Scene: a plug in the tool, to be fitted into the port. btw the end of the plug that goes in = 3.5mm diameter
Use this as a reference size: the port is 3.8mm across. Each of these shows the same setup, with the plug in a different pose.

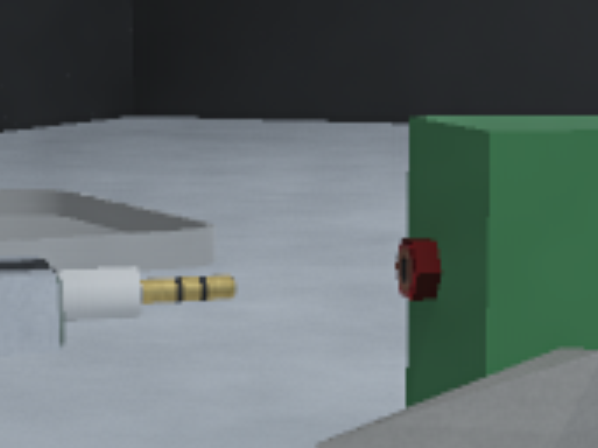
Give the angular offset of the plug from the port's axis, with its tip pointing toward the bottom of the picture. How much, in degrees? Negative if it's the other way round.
-1
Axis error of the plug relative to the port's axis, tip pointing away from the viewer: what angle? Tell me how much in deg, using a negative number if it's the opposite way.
-1

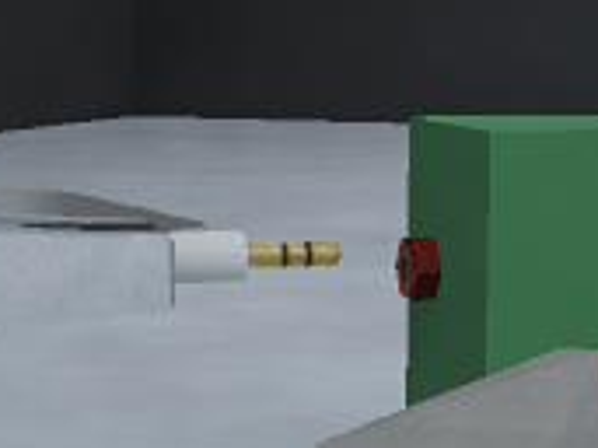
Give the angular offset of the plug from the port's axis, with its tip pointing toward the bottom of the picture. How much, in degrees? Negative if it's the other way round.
0
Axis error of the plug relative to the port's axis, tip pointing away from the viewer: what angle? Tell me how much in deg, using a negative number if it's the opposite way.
-2

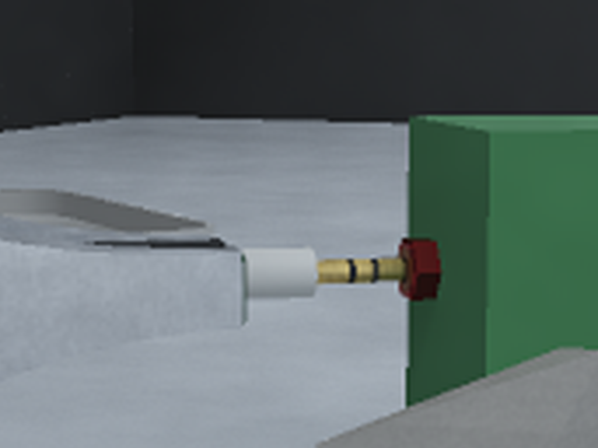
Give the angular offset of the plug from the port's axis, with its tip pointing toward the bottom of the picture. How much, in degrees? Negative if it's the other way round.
0
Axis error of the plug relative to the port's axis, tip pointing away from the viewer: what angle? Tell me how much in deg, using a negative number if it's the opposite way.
0

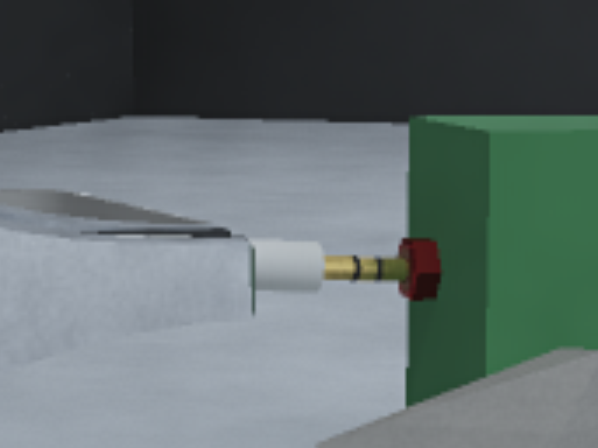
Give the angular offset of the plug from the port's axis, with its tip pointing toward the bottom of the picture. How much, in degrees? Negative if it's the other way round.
+3
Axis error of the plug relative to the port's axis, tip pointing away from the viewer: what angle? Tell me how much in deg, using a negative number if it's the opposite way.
+6

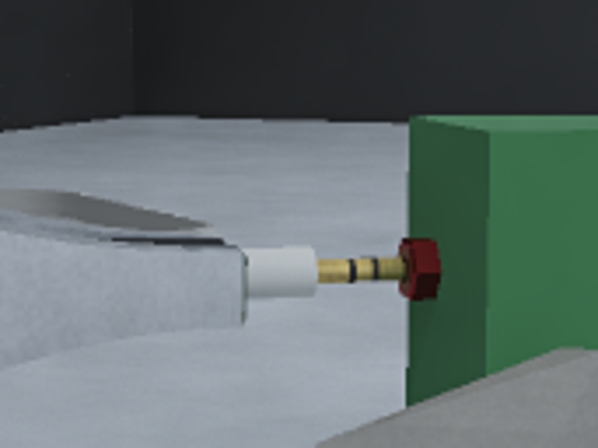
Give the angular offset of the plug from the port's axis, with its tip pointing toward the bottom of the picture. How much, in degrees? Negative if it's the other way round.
0
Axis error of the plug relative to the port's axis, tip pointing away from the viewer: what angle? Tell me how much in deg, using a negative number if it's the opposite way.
0
